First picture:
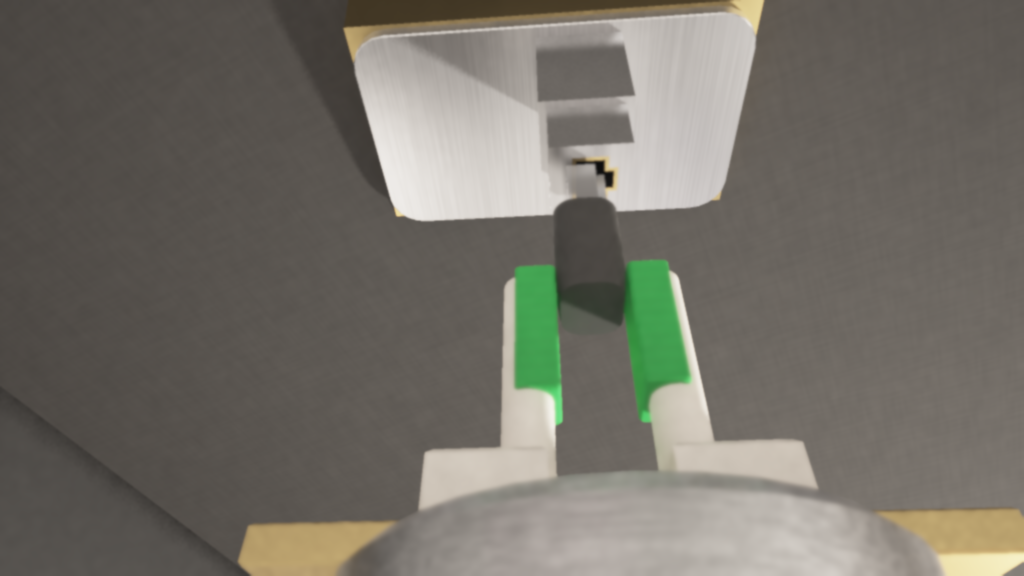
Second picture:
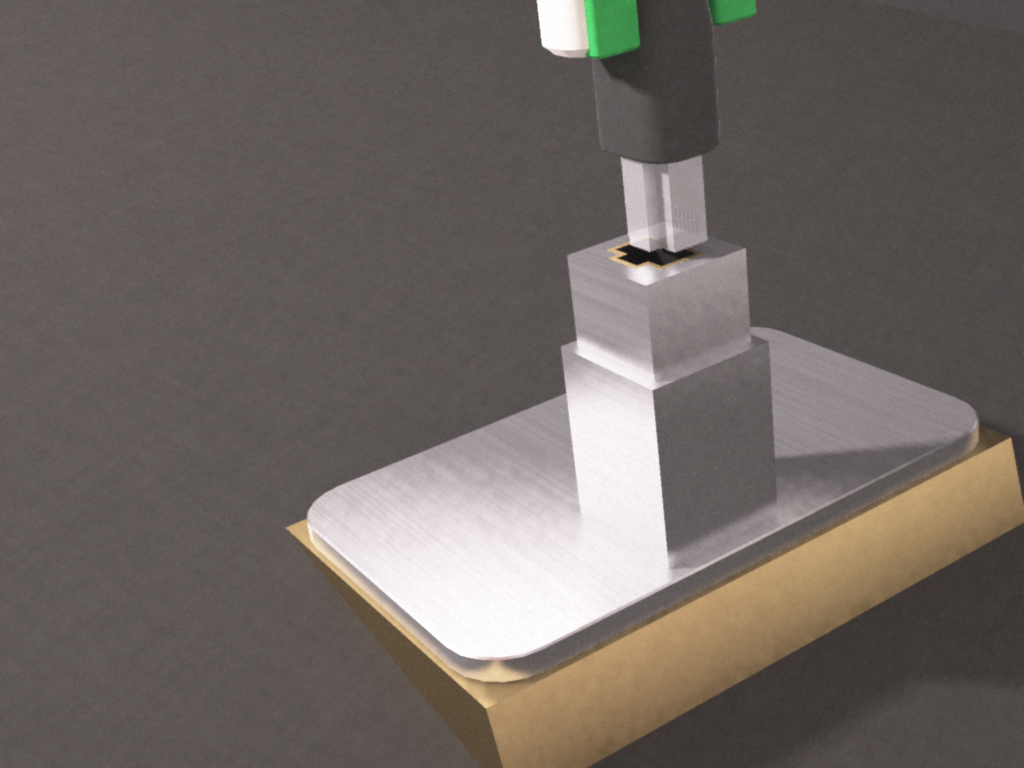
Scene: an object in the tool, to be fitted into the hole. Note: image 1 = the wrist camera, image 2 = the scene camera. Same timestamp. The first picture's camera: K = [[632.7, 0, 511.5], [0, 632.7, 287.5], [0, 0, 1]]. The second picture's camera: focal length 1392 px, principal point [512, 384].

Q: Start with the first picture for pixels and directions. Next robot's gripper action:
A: Move the object 2.5 mm right. Then guide it straight in.
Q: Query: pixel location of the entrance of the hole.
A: [590, 180]
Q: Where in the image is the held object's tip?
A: [580, 183]
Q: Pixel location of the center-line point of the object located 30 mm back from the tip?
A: [589, 276]
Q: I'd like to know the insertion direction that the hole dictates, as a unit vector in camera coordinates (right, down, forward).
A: [0.01, -0.75, 0.66]
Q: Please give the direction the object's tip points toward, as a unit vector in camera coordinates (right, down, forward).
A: [0.01, -0.75, 0.66]
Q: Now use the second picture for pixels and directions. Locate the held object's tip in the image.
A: [667, 239]
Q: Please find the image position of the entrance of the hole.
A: [655, 251]
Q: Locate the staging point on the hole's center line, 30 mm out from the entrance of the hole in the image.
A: [638, 62]
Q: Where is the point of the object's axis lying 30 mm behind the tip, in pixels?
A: [651, 49]
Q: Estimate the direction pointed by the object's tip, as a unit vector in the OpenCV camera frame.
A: [0.12, 0.90, 0.42]
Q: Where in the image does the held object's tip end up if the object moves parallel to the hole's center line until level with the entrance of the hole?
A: [668, 247]
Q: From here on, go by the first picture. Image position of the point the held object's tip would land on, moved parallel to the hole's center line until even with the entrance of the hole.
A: [579, 180]
